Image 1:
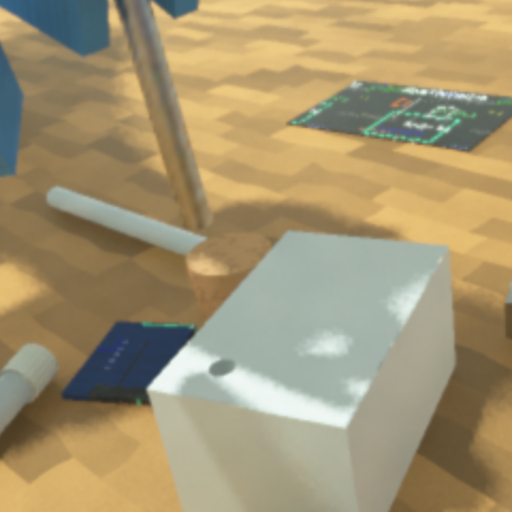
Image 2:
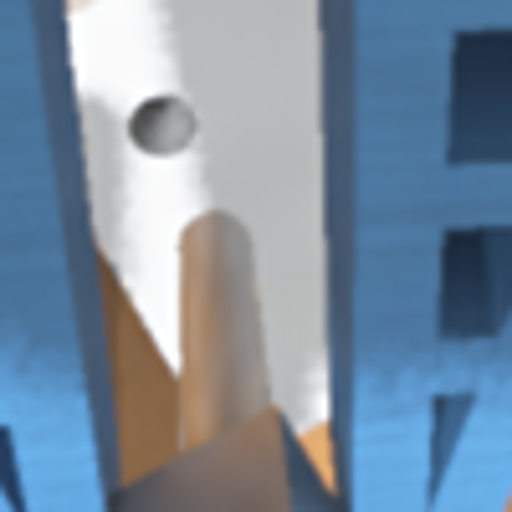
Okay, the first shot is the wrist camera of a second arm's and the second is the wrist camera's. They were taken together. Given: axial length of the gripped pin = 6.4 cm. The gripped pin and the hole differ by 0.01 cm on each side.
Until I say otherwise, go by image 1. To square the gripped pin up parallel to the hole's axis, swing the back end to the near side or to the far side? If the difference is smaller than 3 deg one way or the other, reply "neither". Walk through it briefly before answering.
Tip at (197, 222)
30 mm back along its center line: (146, 50)
If it were straight, that would be at (158, 46)
The difference has a component of 1.5 px to the near side
At about 1.69 px/mm, that's 1.5 / 1.69 = 0.9 mm
Its back end leans asin(0.9 / 30) = 2° that way, so its tip points to the far side
=> neither
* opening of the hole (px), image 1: (222, 367)
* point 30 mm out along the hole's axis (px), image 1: (189, 226)
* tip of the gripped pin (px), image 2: (214, 247)
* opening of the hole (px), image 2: (162, 126)
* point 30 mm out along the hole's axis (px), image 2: (193, 236)
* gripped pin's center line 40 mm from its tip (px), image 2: (230, 474)
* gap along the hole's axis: 30.3 mm
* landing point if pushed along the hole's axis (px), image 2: (179, 134)
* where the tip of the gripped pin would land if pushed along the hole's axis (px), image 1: (230, 366)
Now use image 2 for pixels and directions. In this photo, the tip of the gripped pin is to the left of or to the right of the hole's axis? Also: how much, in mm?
right, 1.3 mm
